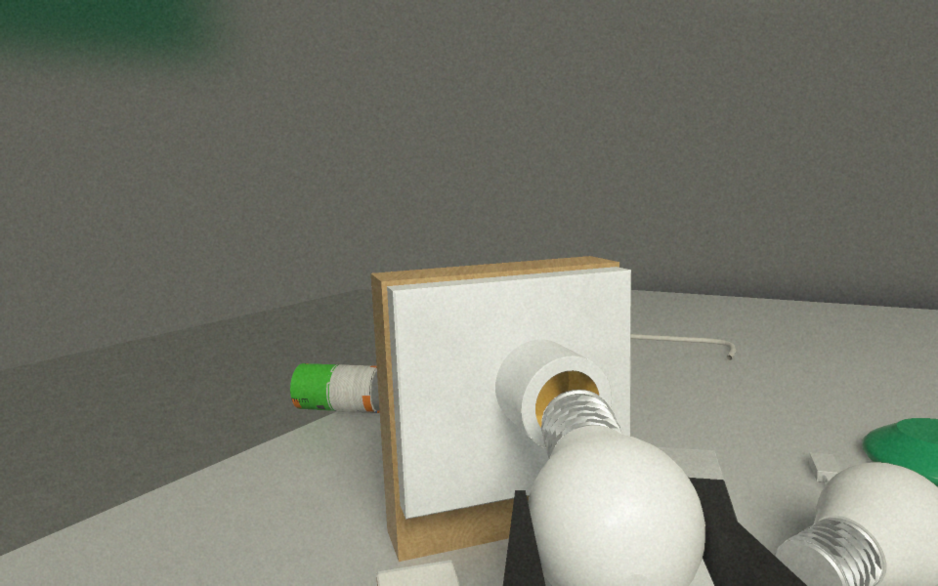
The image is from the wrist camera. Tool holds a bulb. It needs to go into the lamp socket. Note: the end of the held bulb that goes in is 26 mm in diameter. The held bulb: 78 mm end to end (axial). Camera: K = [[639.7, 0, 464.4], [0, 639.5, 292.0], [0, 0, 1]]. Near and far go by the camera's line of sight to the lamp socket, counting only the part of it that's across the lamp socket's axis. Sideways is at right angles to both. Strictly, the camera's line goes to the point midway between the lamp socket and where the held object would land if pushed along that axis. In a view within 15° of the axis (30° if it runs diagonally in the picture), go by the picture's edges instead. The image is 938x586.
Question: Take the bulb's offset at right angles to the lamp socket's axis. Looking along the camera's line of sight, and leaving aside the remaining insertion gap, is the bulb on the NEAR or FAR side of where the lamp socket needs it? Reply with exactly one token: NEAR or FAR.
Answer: NEAR
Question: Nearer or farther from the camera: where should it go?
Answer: farther
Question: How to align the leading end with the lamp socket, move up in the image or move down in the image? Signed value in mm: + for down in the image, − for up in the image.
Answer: -2.9
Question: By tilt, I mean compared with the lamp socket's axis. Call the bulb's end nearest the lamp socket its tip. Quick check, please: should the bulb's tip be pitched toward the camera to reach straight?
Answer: Yes
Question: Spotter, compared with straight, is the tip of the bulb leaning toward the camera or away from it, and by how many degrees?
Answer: Away from the camera, 8°
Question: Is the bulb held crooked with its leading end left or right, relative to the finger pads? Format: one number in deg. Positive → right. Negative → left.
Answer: 0
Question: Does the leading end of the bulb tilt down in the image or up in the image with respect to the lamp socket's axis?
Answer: up
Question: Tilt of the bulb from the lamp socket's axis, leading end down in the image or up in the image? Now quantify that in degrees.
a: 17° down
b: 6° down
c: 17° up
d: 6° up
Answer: c
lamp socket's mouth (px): [568, 404]
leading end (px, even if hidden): [576, 420]
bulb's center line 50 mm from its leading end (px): [608, 510]
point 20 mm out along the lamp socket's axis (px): [594, 423]
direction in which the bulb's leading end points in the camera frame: [-0.01, -0.30, 0.95]
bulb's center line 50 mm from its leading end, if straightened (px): [659, 482]
